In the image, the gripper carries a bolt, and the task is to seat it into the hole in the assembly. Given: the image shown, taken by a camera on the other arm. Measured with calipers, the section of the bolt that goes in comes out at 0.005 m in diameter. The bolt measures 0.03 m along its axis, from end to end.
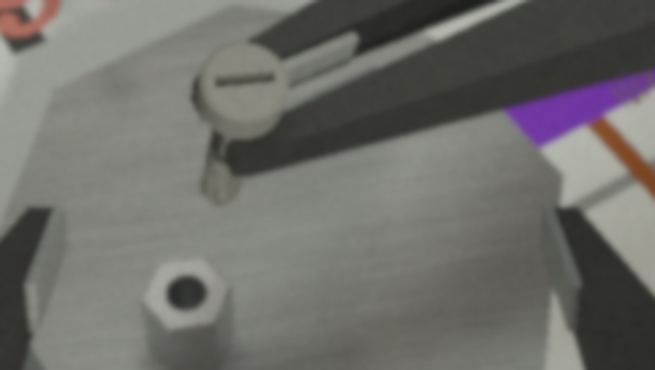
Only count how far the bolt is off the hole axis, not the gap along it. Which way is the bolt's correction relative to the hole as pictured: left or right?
Left

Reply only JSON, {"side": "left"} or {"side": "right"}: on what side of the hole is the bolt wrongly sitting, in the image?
{"side": "right"}

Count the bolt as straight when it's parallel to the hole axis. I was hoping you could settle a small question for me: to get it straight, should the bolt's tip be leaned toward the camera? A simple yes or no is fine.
Yes

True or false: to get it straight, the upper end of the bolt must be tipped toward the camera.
False

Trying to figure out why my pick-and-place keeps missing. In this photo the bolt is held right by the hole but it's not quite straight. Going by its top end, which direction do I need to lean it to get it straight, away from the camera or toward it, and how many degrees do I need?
Away from the camera, 12°

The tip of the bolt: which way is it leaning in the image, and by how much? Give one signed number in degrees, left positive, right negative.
6°

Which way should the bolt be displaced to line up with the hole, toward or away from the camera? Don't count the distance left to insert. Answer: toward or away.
toward

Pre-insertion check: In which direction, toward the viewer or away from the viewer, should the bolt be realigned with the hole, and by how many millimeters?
Toward the viewer, 2 mm

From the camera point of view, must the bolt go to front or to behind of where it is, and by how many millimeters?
To front, 2 mm
